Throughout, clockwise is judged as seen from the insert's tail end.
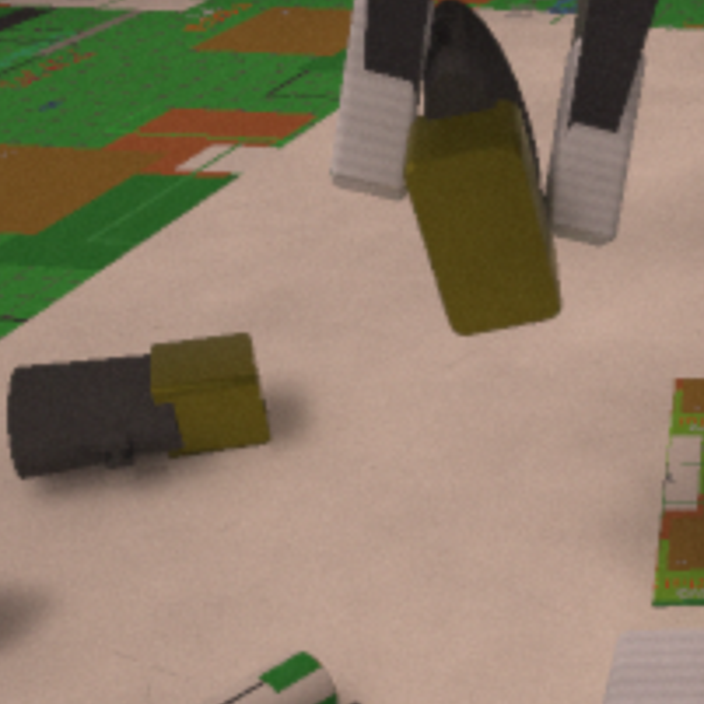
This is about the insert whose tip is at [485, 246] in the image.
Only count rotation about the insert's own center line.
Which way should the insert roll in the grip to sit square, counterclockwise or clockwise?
counterclockwise

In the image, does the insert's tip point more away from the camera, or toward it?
toward
